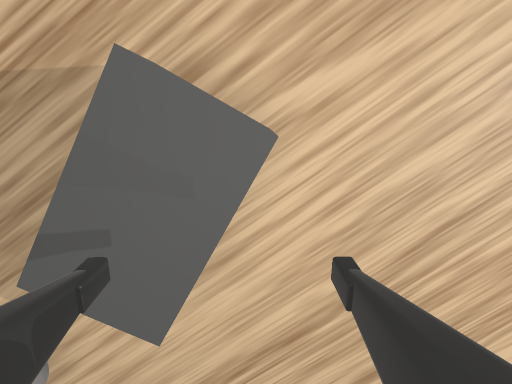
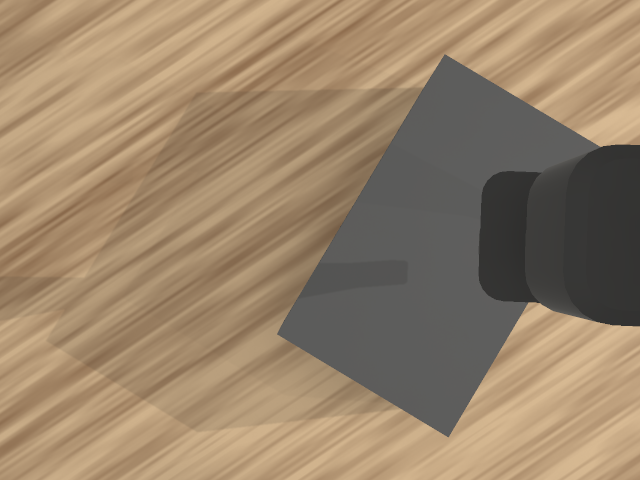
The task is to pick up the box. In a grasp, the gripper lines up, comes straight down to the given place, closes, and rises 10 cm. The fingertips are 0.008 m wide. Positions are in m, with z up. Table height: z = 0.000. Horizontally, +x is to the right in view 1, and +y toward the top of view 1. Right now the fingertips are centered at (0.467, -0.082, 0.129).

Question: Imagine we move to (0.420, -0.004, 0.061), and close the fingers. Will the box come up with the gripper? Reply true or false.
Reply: false
